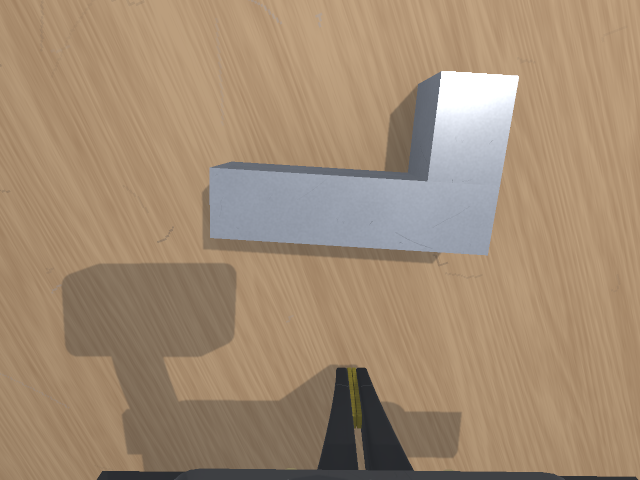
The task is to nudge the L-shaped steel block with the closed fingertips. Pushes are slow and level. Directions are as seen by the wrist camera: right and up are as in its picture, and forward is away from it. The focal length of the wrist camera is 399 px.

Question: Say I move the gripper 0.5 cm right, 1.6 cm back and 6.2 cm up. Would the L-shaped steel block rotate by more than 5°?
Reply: No

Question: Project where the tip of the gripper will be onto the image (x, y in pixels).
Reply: [372, 197]

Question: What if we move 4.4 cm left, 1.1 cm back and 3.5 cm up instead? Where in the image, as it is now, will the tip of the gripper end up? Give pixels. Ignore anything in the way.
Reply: [223, 280]
